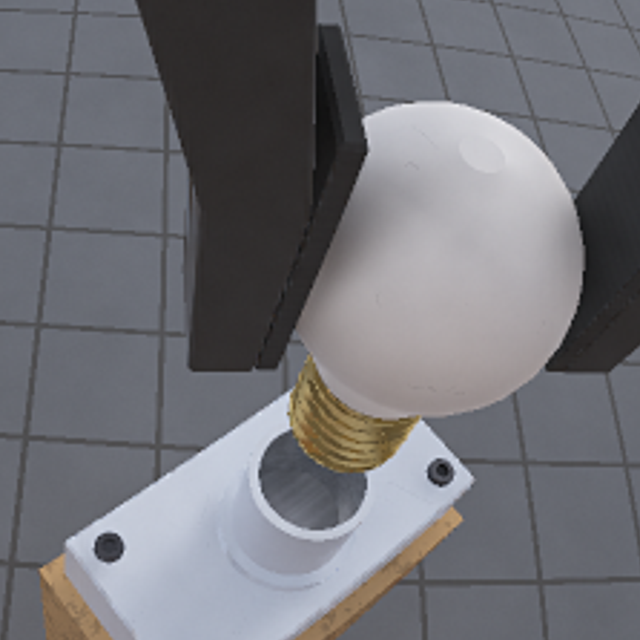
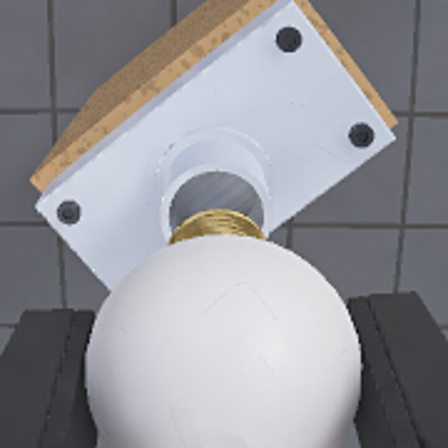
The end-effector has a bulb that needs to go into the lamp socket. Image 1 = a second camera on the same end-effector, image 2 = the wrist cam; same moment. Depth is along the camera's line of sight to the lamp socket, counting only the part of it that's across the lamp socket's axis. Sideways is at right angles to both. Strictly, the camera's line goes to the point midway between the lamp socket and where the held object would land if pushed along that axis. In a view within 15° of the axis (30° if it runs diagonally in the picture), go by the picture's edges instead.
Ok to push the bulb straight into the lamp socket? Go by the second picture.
Yes. It's lined up and straight, so guide it straight in.
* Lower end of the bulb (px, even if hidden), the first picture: (345,420)
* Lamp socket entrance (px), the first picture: (313,477)
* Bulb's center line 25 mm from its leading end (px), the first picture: (399,320)
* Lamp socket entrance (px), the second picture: (216,217)
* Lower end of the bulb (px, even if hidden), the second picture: (218,256)
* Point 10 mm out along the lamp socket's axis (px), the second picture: (217,236)
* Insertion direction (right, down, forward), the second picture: [0.00, -0.33, 0.94]
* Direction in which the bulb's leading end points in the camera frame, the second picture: [0.01, -0.33, 0.94]
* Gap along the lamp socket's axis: 19.5 mm
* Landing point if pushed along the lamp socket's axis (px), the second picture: (216,216)
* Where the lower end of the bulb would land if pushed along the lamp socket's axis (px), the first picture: (313,476)
